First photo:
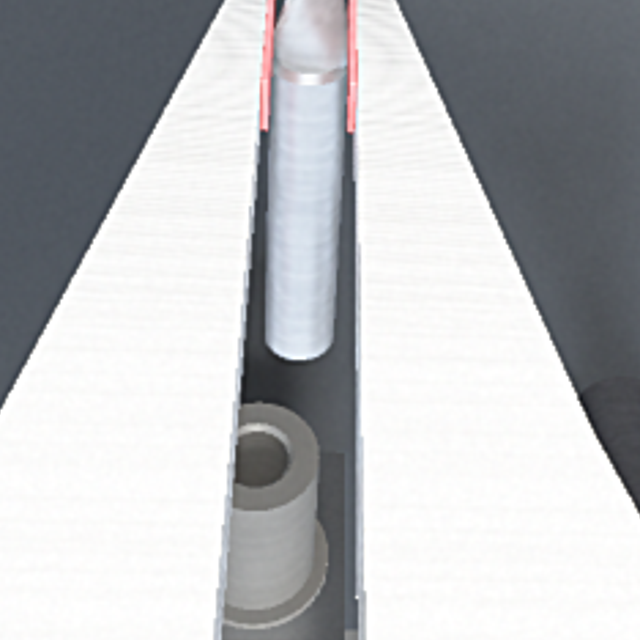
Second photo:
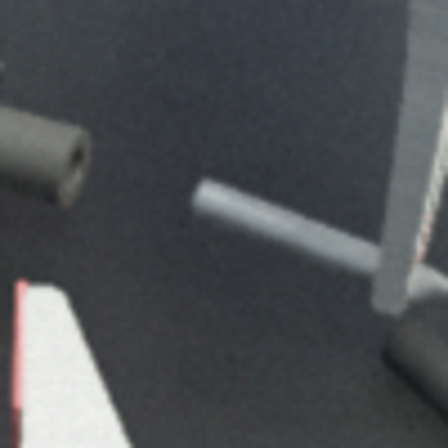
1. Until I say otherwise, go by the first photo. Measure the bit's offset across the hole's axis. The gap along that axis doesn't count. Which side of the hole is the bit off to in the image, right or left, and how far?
Right, 4.8 mm
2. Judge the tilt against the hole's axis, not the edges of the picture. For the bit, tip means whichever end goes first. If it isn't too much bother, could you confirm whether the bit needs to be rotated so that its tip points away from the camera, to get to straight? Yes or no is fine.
Yes
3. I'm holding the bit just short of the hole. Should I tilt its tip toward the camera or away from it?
Away from the camera.
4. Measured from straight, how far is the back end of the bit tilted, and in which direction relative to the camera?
5°, away from the camera
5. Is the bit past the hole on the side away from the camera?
No
